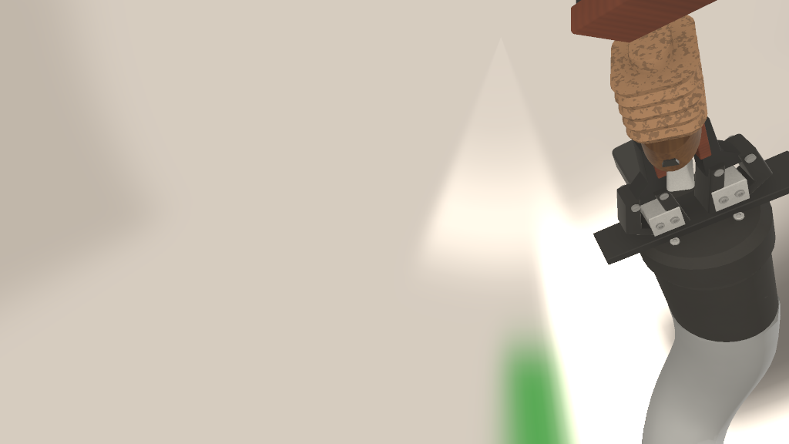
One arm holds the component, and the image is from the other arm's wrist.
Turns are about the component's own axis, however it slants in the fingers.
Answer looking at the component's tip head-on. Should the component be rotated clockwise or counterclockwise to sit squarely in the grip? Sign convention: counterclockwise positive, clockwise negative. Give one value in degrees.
23

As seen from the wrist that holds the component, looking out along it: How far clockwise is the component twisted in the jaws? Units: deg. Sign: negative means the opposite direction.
-23

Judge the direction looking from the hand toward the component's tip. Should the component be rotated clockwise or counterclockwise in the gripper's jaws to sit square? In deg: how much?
clockwise, 23°
